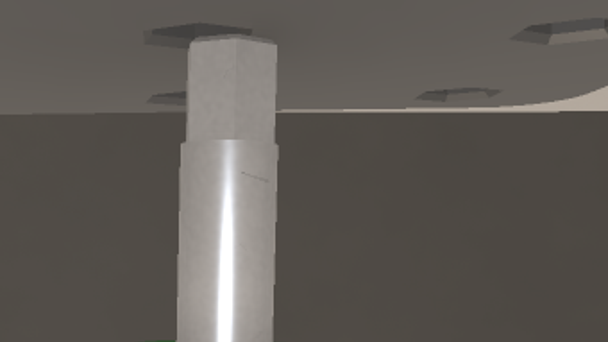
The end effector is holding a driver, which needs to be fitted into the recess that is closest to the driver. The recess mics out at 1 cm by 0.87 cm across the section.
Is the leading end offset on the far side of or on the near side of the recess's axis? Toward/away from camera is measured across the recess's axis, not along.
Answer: Far side

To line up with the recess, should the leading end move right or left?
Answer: Left

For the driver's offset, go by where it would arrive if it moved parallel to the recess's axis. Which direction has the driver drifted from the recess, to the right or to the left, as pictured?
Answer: It has drifted to the right.

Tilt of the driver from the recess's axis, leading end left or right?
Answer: Right
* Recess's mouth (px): (196, 37)
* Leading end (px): (231, 43)
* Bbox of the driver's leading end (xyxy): [194, 34, 270, 51]
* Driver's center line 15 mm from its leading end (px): (227, 196)
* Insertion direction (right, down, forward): [-0.02, -1.00, -0.09]
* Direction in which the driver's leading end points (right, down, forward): [0.02, -1.00, -0.08]
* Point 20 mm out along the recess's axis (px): (199, 243)
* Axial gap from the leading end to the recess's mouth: 0.3 mm
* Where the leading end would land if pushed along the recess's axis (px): (231, 40)
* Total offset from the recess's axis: 3.9 mm
